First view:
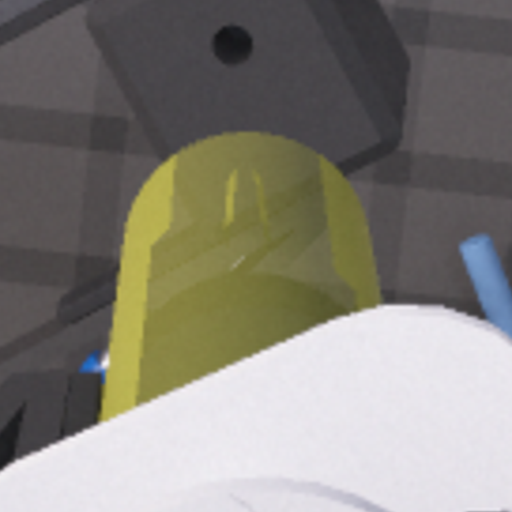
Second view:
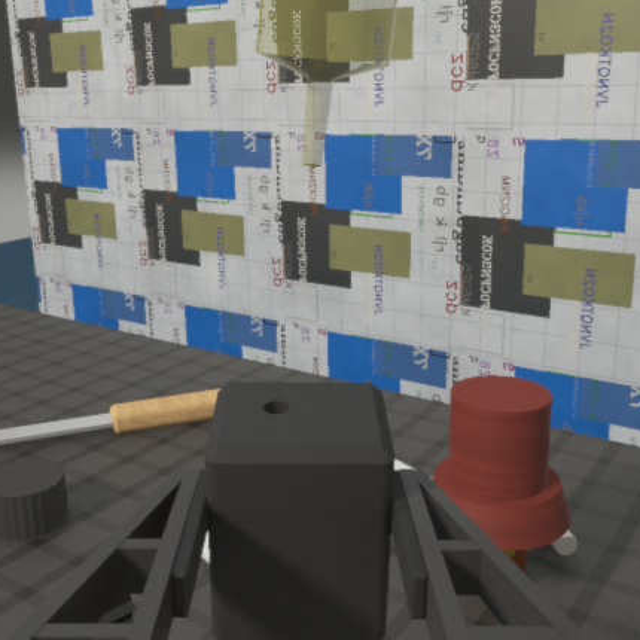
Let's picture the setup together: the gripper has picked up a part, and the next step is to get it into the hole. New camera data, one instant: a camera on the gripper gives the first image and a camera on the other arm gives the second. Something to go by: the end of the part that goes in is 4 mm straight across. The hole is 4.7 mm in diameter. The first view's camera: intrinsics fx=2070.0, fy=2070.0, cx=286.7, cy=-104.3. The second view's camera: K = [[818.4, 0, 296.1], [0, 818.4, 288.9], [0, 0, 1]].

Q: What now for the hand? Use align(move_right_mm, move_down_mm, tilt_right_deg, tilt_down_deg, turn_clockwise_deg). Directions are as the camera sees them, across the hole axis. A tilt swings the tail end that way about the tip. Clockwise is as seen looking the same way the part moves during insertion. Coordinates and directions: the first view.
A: align(-5.8, -3.5, -6, -3, 0)
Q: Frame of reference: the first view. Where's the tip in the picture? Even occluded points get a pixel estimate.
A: (245, 185)
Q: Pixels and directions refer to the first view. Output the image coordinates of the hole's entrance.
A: (232, 45)
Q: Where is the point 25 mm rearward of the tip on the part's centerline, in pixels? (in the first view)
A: (248, 289)
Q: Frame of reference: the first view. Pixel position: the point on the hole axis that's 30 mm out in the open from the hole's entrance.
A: (198, 112)
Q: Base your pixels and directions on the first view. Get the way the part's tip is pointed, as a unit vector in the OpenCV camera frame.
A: [-0.03, -0.20, 0.98]
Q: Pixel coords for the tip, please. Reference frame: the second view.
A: (311, 165)
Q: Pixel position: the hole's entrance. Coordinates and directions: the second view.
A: (276, 407)
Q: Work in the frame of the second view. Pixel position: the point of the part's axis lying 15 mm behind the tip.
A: (321, 69)
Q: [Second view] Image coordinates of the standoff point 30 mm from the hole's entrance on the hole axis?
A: (274, 243)
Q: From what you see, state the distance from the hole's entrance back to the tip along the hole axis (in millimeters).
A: 42.2
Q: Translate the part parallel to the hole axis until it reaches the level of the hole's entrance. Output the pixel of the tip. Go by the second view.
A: (309, 398)
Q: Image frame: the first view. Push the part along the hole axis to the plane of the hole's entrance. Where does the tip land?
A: (284, 77)
